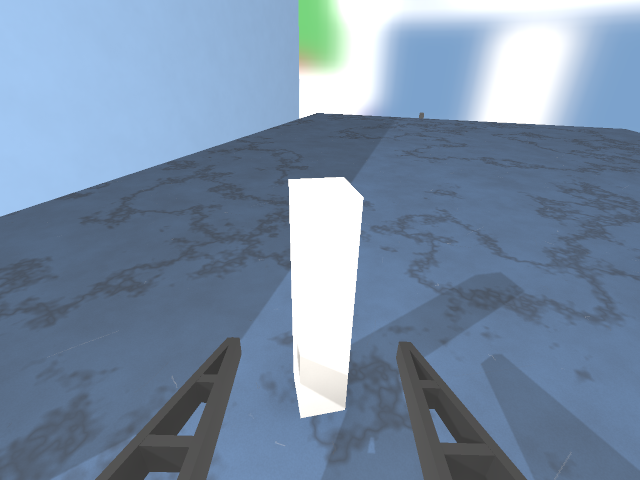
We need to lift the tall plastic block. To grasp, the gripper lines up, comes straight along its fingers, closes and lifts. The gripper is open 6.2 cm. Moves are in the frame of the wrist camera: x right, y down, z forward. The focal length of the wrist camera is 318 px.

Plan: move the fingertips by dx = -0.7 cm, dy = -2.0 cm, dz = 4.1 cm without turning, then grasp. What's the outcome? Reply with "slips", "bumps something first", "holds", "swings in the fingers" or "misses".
holds

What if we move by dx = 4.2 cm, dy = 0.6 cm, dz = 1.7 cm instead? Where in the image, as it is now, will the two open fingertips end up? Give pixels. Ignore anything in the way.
(343, 345) and (482, 349)

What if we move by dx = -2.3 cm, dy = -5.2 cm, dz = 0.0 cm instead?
(183, 215) and (339, 219)

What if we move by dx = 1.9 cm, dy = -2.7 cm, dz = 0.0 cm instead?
(289, 278) and (445, 282)
